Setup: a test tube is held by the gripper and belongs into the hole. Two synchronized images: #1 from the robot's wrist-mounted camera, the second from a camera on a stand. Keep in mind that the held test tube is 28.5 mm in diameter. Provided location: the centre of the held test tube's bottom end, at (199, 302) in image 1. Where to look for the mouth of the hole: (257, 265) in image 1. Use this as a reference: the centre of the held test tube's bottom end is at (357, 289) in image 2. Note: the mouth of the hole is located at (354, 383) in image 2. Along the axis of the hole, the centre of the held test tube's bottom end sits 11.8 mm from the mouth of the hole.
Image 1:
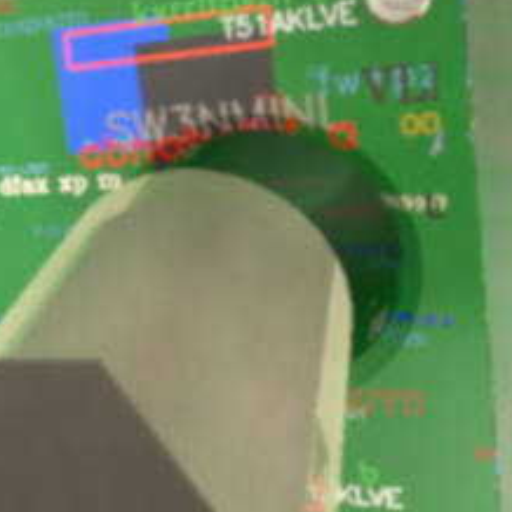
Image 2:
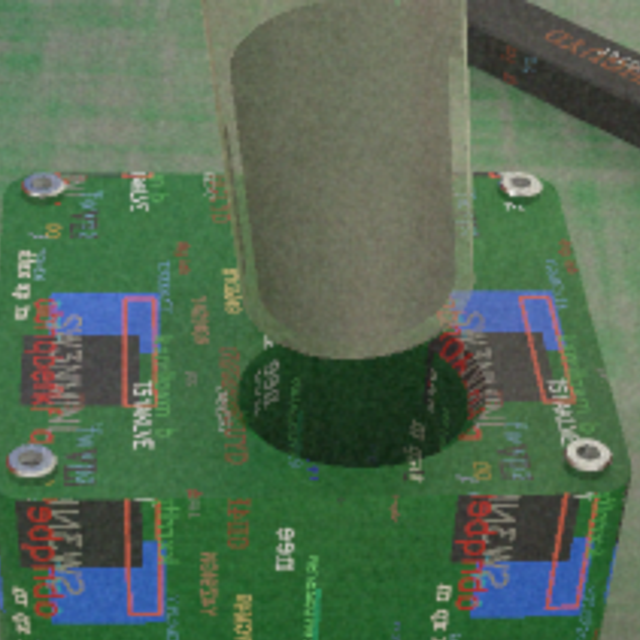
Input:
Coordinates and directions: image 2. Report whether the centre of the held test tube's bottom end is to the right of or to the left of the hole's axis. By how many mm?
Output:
Left, 0.4 mm

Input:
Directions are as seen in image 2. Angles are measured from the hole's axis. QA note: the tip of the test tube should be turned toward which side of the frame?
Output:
Left

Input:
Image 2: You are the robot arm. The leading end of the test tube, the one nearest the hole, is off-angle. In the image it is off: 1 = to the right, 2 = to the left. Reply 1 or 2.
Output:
1

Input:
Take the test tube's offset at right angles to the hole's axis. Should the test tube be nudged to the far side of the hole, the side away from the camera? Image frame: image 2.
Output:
No

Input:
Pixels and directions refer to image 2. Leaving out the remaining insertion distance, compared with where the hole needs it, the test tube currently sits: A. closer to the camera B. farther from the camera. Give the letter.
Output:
B

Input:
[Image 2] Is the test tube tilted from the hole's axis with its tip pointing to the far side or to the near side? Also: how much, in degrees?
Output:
Far side, 4 degrees
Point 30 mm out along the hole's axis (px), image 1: (180, 382)
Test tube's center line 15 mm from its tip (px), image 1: (166, 385)
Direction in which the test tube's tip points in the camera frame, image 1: [0.32, -0.34, 0.89]
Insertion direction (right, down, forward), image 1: [0.40, -0.22, 0.89]
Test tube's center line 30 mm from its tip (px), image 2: (339, 74)
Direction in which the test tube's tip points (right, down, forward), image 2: [0.09, 0.64, 0.77]
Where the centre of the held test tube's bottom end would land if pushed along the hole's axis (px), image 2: (352, 367)
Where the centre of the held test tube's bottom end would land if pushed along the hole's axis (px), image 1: (227, 265)

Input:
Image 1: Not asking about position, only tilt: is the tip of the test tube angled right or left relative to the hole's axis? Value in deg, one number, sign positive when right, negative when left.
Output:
-5

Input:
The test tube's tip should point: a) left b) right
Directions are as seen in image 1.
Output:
b

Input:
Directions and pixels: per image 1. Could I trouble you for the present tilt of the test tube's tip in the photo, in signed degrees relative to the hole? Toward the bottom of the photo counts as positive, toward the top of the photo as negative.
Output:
-7°

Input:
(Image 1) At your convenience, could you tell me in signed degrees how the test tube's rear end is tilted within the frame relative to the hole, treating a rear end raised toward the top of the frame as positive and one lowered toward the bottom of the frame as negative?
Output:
-7°

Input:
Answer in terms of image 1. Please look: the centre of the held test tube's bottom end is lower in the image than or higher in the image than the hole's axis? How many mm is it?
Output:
Lower, 0.5 mm

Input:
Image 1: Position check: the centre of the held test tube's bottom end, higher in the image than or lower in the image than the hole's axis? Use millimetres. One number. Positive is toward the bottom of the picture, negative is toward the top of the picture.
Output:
0.5
